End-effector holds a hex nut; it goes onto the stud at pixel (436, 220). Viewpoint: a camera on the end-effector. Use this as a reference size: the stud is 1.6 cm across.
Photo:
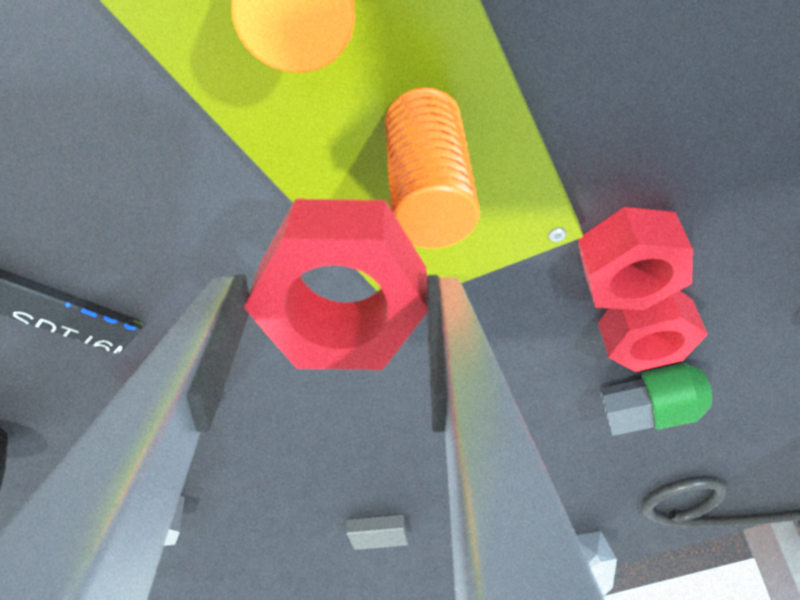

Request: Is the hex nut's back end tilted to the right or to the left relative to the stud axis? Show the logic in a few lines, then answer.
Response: Leading end at (343, 264)
10 mm back along its center line: (338, 296)
If it were straight, that would be at (343, 308)
The difference has a component of 3.2 px to the left
At about 6.0 px/mm, that's 3.2 / 6.0 = 0.5 mm
Its back end leans asin(0.5 / 10) = 3° that way, so its leading end points to the right
Final answer: Left

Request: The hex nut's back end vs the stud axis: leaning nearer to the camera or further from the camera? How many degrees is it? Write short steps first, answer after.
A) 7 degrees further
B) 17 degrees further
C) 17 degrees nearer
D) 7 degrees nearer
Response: If it were straight, the hex nut would be seen about 49° from end-on
It's seen about 32° from end-on
Its back end leans 49 - 32 = 17° nearer to the camera, so its leading end points further from the camera
Final answer: C

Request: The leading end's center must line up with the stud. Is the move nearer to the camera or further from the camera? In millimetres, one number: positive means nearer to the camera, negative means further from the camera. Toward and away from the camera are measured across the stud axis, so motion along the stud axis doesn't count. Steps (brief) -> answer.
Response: Leading end at (343, 264), stud at (436, 220)
Gap along the axis ≈ 5.3 mm
Pushed straight on, it lands at (343, 242)
Its miss has a component of 15.6 px further from the camera
Scale that way ≈ 3.89 px/mm
Offset = 15.6 / 3.89 = 4.0 mm
Final answer: 4.0
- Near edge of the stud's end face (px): (436, 190)
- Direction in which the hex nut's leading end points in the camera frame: [0.00, -0.59, 0.81]
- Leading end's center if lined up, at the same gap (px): (438, 242)
